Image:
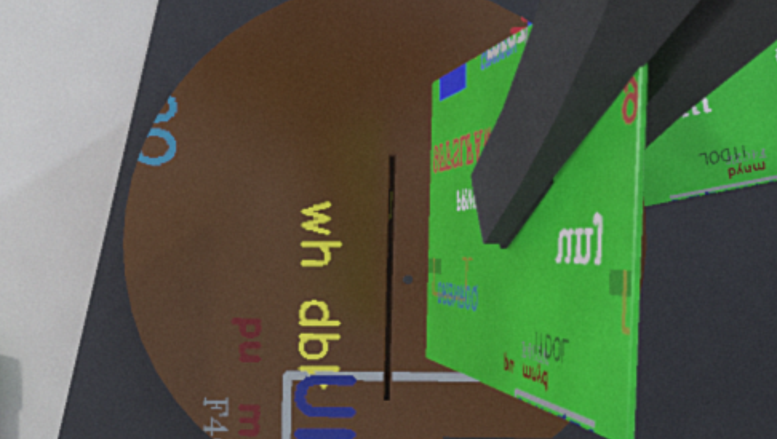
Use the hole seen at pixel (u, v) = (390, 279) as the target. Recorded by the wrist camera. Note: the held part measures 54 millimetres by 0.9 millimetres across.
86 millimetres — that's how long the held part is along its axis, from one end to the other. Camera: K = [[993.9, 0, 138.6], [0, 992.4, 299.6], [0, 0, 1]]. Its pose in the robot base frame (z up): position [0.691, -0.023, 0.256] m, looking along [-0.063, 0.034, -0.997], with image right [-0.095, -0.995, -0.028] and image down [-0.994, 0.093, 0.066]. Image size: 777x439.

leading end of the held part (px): (431, 221)
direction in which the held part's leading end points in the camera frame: [0.03, -0.06, 1.00]
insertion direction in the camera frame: [0.03, -0.07, 1.00]

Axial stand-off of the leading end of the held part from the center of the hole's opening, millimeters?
Can't tell exactly when looking along the axis: about 8 to 32 mm. A side view would settle it.
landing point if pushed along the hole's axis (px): (403, 222)
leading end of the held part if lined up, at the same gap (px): (416, 284)

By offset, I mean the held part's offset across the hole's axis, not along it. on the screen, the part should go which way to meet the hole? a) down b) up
a

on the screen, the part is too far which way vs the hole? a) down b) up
b

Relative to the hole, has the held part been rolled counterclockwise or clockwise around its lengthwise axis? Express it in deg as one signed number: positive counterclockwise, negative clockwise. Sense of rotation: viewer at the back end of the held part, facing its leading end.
0

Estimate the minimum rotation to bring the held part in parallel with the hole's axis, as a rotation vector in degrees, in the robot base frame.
[0, 0, 0]

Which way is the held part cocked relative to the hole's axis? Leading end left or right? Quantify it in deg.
0°

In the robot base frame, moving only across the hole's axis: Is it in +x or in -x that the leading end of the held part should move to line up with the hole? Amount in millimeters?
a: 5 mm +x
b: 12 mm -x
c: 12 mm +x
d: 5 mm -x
b

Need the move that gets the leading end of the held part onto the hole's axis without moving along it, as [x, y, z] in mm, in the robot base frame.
[-12.2, 3.9, 0.0]

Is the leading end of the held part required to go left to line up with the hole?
yes

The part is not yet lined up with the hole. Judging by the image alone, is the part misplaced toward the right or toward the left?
Toward the right
